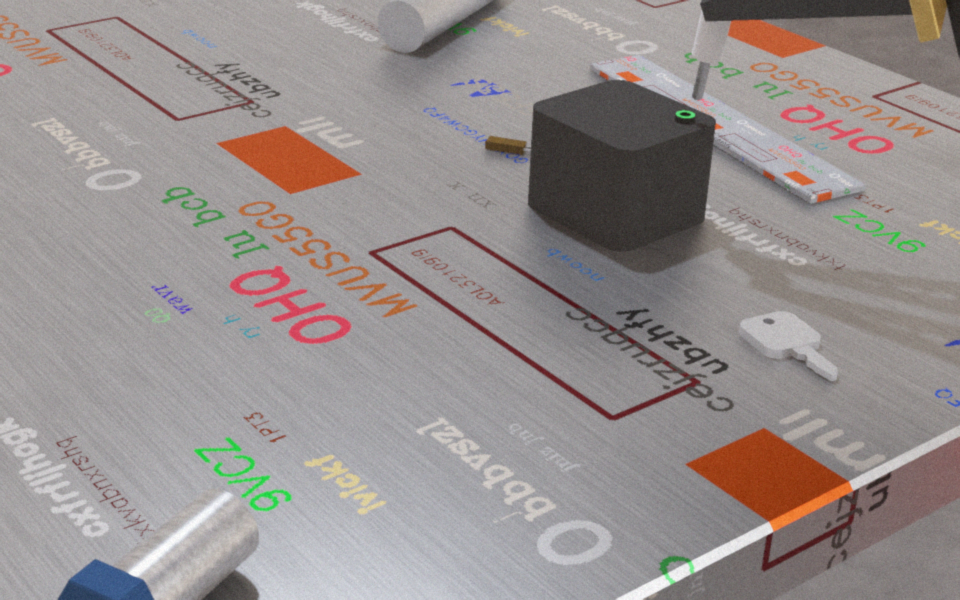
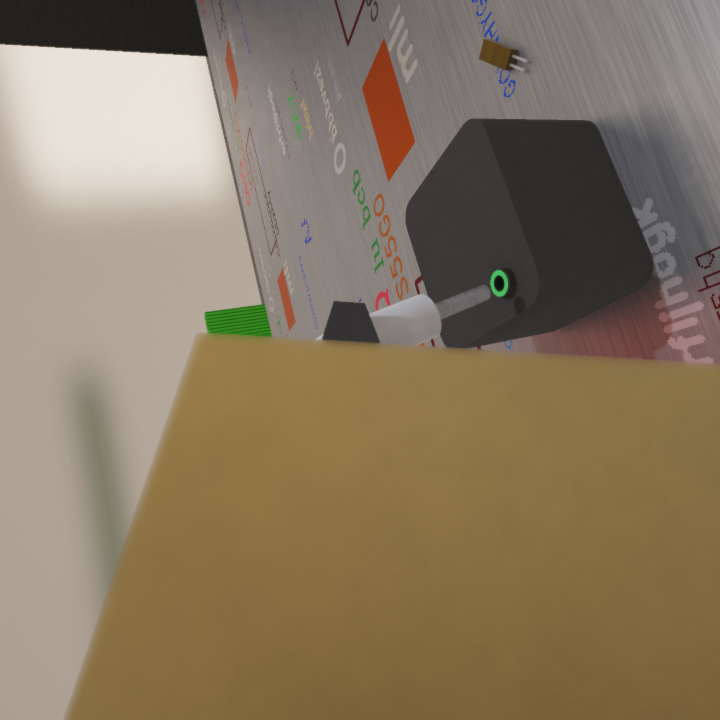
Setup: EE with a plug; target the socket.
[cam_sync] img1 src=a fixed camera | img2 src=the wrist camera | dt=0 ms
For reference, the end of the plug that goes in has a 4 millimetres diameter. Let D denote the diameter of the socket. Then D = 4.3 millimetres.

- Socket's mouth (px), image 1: [685, 114]
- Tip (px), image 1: [696, 98]
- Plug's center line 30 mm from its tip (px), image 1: [714, 25]
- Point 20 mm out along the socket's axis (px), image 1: [690, 62]
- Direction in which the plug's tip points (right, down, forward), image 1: [-0.11, 0.76, 0.64]
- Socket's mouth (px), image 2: [499, 283]
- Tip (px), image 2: [486, 291]
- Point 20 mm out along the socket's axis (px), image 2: [432, 292]
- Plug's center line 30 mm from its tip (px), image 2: [383, 333]
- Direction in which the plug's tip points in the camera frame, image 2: [0.86, -0.36, 0.35]
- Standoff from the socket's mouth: 6.5 mm
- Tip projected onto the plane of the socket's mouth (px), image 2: [507, 288]
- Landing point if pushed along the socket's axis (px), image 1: [695, 115]
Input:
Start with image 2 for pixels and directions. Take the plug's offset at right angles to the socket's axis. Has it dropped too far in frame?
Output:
Yes
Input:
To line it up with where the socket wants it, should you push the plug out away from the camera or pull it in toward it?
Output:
Push out
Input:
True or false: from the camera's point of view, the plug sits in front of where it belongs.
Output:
True
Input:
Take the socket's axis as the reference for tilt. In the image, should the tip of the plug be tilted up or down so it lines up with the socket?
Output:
down
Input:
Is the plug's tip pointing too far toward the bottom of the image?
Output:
No
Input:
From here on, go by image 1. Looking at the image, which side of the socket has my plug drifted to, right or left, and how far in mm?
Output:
Right, 3.5 mm
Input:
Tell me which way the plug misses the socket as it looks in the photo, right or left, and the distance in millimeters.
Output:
Right, 3.5 millimeters
